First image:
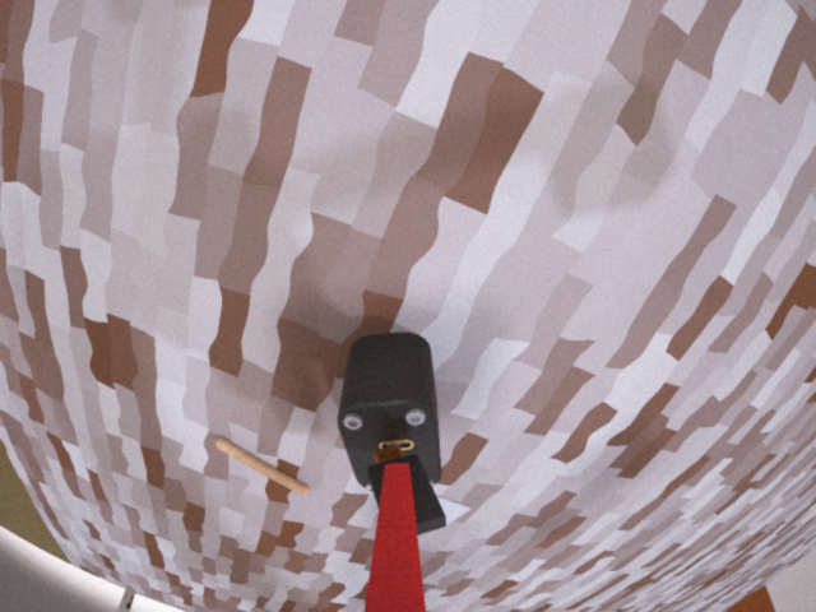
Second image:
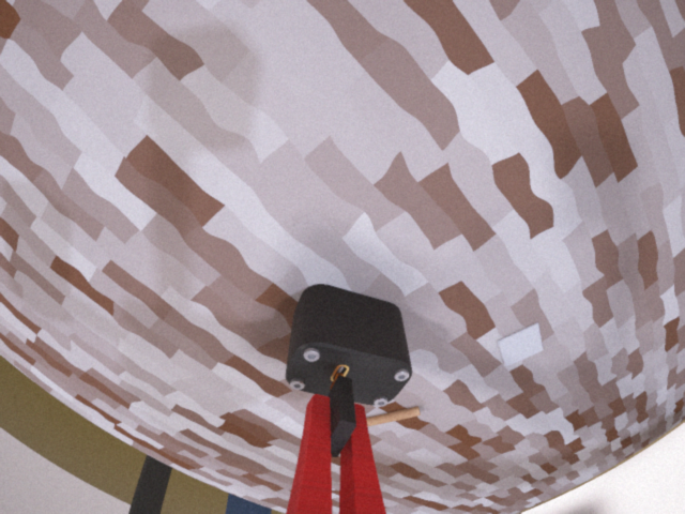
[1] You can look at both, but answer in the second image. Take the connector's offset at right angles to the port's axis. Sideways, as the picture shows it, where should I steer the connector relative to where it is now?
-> Further right

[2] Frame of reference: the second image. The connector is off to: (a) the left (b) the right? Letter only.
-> a

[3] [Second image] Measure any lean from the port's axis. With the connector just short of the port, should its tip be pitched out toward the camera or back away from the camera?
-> Out toward the camera

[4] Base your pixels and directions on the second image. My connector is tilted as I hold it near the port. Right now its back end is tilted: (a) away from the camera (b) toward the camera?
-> b

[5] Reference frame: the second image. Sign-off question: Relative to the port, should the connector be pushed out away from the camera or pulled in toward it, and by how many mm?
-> In toward the camera, 2.8 mm
